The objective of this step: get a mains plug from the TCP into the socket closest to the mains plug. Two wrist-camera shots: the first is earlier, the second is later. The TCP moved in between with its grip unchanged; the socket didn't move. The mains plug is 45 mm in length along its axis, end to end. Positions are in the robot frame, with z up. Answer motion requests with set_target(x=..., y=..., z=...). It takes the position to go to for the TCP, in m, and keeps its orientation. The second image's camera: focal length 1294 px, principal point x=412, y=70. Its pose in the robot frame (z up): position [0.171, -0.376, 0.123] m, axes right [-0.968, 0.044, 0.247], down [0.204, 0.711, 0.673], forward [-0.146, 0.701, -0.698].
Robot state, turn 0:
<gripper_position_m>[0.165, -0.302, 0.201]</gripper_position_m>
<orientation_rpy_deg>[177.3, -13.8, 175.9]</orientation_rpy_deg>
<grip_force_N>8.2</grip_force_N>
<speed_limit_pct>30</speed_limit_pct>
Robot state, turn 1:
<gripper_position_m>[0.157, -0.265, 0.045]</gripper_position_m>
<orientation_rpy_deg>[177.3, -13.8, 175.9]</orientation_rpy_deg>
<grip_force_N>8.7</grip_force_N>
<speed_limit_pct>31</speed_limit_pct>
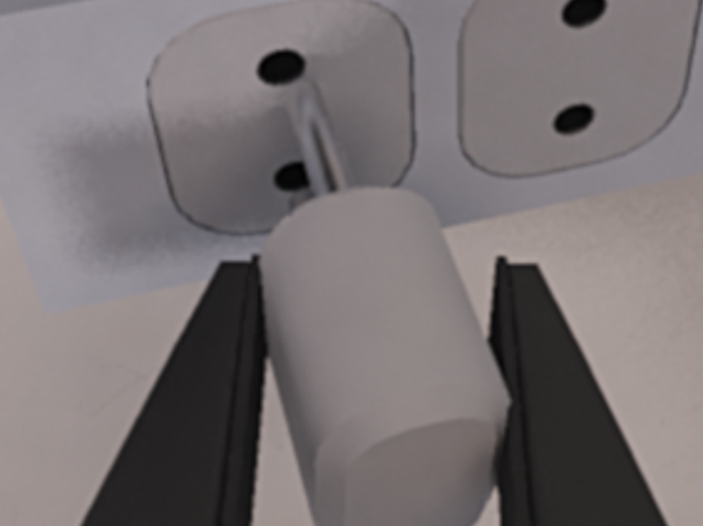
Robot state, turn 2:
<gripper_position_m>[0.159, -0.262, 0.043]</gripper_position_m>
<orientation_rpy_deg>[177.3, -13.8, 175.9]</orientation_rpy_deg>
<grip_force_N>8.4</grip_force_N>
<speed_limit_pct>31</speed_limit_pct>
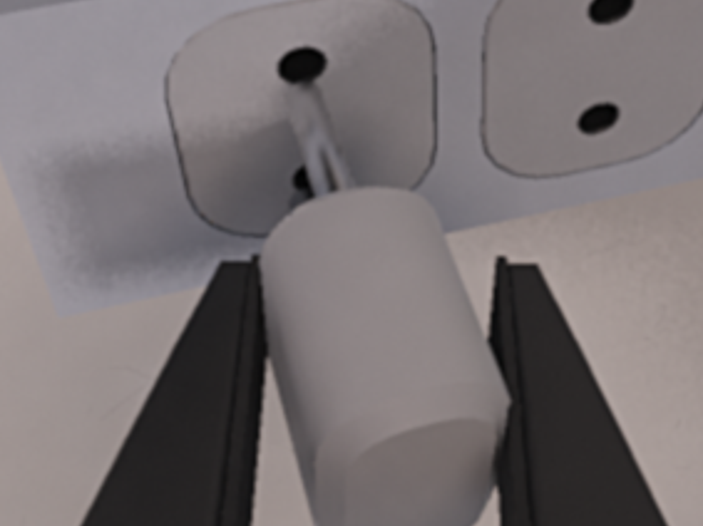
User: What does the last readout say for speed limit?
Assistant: 31%

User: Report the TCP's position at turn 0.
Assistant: [0.165, -0.302, 0.201]
